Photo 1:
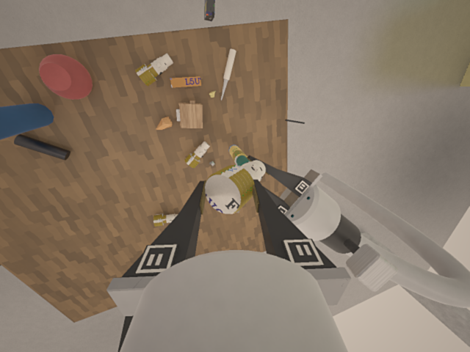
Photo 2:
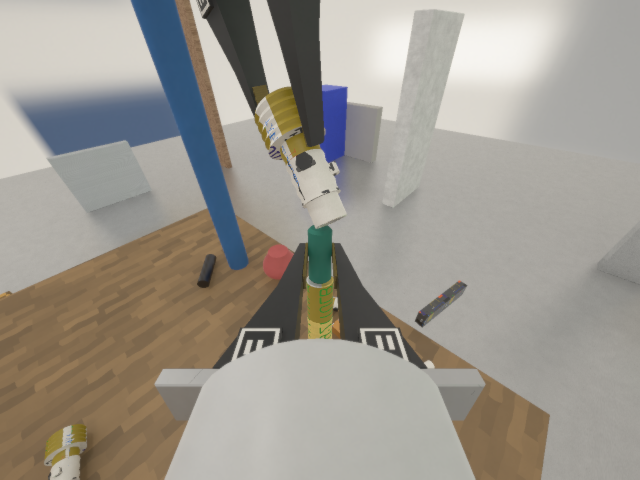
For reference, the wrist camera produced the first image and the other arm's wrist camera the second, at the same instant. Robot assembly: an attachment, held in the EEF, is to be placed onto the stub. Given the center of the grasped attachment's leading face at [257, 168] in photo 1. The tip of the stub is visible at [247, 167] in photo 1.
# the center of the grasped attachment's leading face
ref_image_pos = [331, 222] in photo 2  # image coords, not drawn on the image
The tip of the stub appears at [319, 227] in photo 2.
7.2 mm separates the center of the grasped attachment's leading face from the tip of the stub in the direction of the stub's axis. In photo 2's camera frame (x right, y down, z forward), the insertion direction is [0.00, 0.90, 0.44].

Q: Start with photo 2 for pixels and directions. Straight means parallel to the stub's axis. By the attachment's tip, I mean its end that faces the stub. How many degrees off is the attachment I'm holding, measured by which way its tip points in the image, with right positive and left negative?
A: 24°
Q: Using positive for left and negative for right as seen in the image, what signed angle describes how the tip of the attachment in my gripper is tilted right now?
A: -24°
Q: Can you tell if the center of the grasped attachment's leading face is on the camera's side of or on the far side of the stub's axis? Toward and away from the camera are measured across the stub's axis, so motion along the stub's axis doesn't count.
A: Camera's side
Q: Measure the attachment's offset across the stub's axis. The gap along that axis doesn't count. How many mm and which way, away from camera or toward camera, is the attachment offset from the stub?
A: 8 mm toward the camera.
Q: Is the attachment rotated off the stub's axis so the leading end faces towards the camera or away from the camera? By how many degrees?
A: Towards, 27 degrees
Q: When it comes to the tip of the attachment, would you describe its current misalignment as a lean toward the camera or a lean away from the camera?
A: Toward
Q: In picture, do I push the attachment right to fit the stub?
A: No
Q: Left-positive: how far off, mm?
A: -7 mm
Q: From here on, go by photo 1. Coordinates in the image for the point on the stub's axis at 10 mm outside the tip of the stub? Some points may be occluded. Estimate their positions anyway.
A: [248, 170]
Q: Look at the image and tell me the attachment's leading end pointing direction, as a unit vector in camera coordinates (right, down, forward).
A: [0.48, -0.31, 0.82]
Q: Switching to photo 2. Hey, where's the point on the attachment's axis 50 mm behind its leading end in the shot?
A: [300, 149]
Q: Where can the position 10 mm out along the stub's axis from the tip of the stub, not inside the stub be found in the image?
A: [319, 213]
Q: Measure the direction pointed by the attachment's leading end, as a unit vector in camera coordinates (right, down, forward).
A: [0.40, 0.92, -0.03]
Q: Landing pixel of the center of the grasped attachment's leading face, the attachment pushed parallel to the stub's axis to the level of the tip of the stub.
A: [331, 232]
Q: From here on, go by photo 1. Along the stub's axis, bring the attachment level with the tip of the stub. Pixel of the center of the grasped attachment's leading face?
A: [255, 167]
